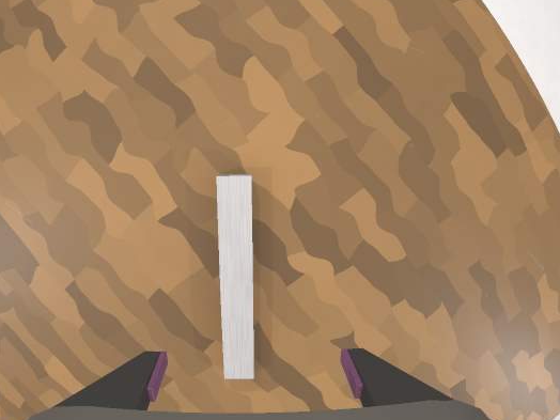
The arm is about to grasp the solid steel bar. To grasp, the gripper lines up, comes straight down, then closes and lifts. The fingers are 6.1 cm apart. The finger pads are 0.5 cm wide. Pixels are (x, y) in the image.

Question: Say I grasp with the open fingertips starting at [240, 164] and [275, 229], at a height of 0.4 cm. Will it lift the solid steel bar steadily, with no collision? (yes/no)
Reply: no
